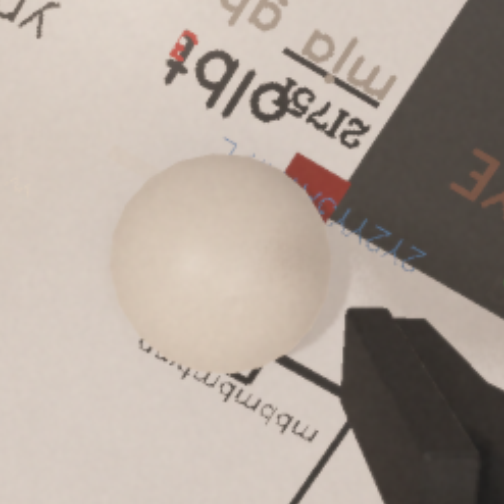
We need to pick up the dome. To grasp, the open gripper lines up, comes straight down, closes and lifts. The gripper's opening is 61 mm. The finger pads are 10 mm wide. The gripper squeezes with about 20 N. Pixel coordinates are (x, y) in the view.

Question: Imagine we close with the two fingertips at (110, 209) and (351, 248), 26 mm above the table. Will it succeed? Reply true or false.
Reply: false
